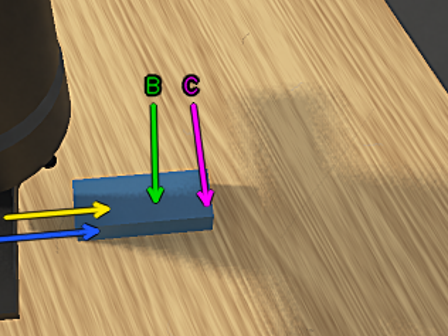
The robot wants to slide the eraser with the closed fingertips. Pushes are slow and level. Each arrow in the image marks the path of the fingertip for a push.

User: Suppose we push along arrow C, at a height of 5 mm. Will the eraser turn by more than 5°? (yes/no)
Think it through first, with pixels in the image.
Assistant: The push goes from (193, 105) to (206, 203).
In the image, it goes mostly down.
The center of mass is at (142, 205).
The push's line passes right of the center of mass.
Pushing down, right of the center of mass, turns it clockwise.
Answer: yes
